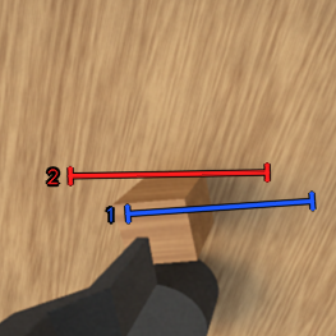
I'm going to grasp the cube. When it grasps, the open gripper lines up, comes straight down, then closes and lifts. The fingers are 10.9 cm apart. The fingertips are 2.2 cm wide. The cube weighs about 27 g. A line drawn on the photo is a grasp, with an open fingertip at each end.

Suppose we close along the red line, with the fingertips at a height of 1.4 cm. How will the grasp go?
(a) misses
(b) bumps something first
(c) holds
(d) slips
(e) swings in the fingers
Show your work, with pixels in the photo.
Open fingertips: (70, 176) and (267, 172)
Way in: clear.
The fingers overlap it by 2.2 cm from their tips.
Width at the pads: 3.5 cm
Once gripped, the pads press on it head-on.
Weight: about 27 g
Center of mass: (169, 214), 1.7 cm horizontally from the middle of where it's gripped
The pads can hold that.
Answer: c
